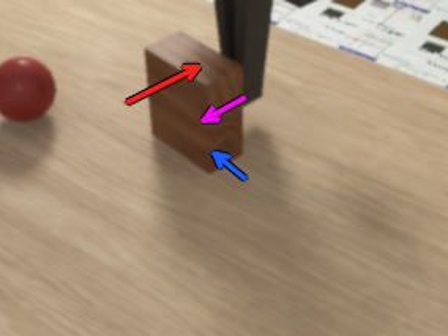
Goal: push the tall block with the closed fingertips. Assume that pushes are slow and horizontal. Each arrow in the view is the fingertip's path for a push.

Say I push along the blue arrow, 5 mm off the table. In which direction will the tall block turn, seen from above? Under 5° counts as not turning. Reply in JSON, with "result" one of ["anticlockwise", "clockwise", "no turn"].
{"result": "no turn"}
